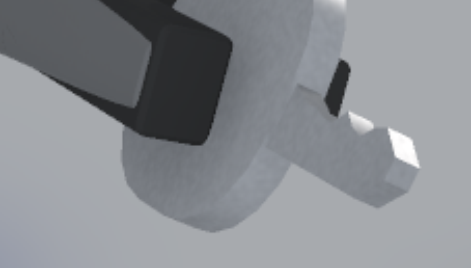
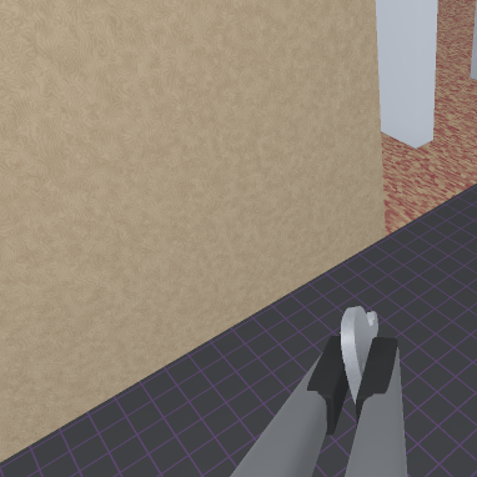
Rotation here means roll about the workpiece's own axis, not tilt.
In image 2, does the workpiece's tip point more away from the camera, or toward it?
Away

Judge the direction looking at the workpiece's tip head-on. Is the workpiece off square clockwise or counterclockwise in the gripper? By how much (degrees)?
12 deg clockwise
